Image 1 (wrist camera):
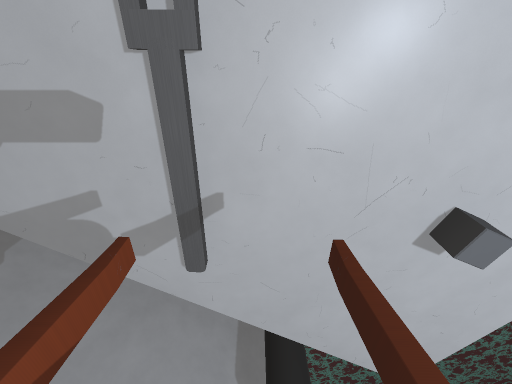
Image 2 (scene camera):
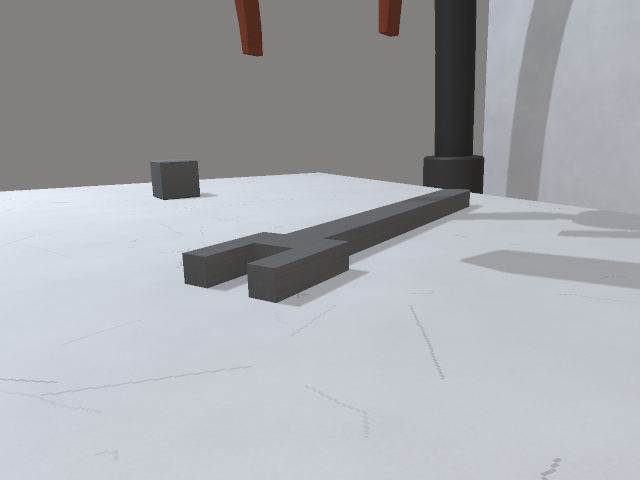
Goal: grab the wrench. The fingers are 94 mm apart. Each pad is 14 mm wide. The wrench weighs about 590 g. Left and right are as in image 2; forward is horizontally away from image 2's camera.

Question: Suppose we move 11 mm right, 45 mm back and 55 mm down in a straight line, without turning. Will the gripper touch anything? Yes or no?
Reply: No
